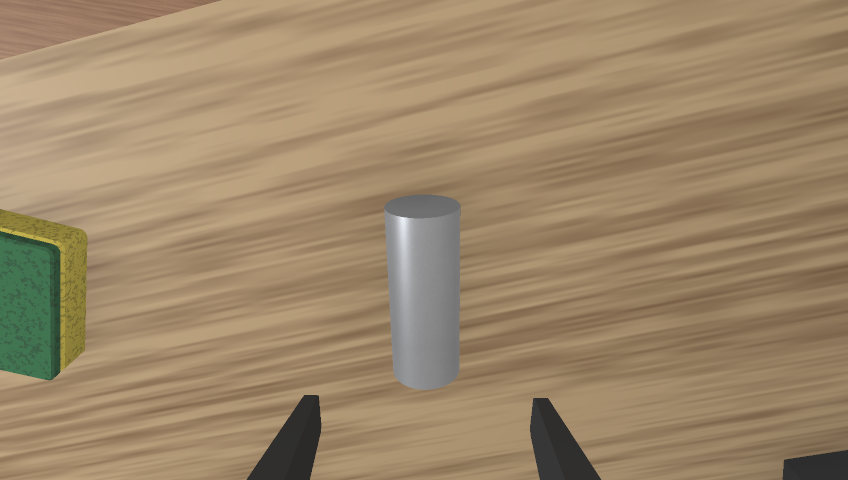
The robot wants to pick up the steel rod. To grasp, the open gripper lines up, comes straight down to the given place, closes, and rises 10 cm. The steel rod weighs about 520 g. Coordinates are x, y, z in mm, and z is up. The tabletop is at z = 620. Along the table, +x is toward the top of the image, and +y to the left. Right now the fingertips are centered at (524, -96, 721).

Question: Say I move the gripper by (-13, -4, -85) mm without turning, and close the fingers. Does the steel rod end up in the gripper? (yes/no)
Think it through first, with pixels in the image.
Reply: Open fingertips: (368, 304) and (502, 305)
Their height above the table: 16 mm
Way in: clear.
The fingers overlap it by 16 mm from their tips.
Width at the pads: 32 mm
Once gripped, the pads press on it head-on.
Weight: about 520 g
Center of mass: (424, 292), 6 mm horizontally from the middle of where it's gripped
The pads can hold that.
Answer: yes
